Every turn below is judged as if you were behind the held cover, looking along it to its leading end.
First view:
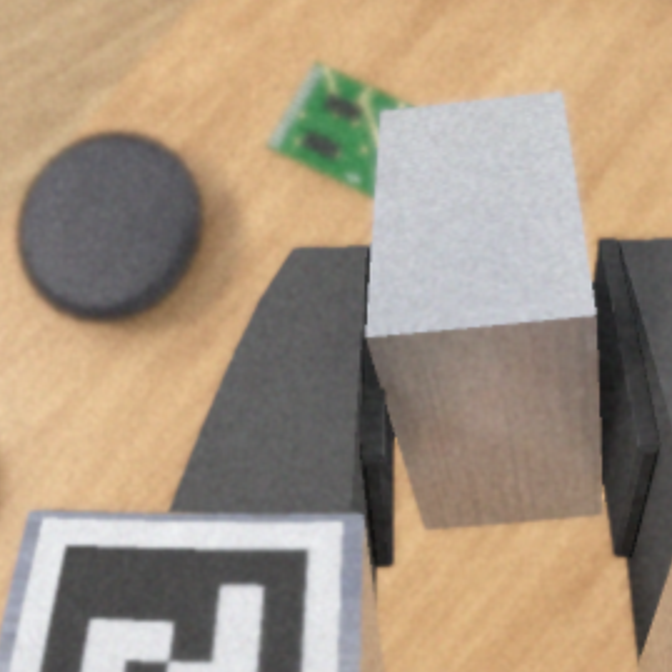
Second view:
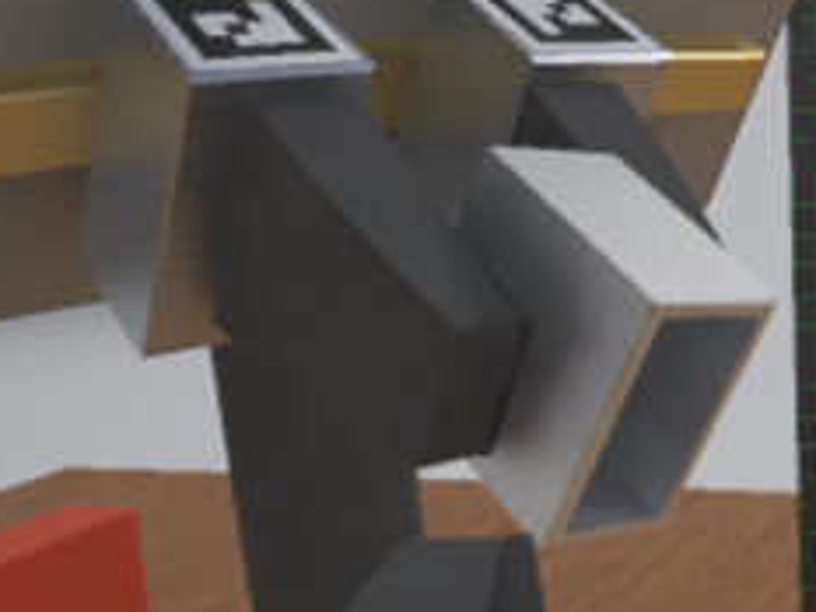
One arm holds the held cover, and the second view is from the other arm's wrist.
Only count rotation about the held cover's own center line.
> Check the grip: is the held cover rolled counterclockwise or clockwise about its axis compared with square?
Counterclockwise

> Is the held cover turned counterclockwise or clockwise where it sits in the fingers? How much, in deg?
Counterclockwise, 7°
